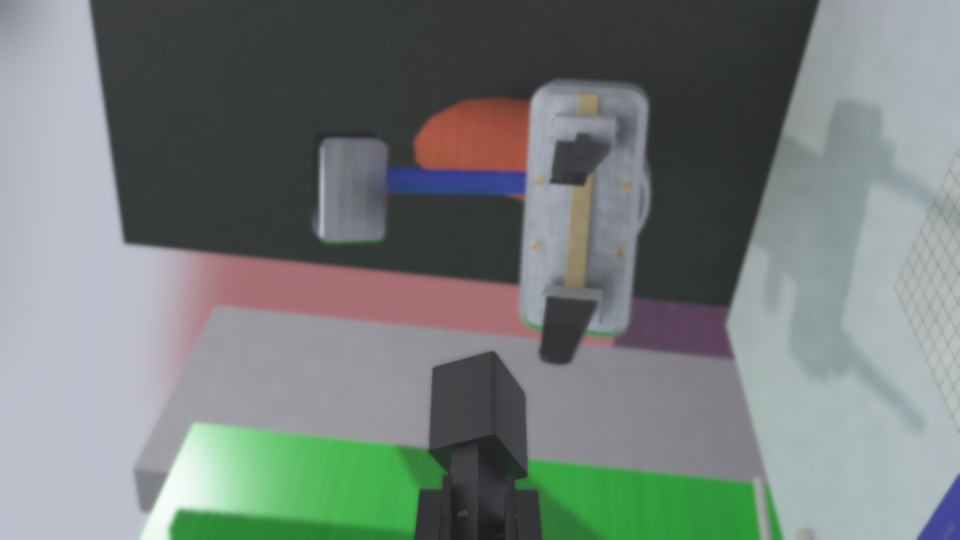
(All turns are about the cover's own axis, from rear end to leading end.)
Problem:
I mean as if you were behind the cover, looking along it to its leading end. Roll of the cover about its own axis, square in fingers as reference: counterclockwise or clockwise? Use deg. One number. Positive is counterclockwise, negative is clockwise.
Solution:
25
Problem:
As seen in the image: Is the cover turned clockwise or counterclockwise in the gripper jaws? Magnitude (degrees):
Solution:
25° counterclockwise
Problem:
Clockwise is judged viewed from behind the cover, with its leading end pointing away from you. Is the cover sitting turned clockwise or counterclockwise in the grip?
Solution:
counterclockwise
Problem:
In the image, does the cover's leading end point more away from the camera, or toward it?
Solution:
away
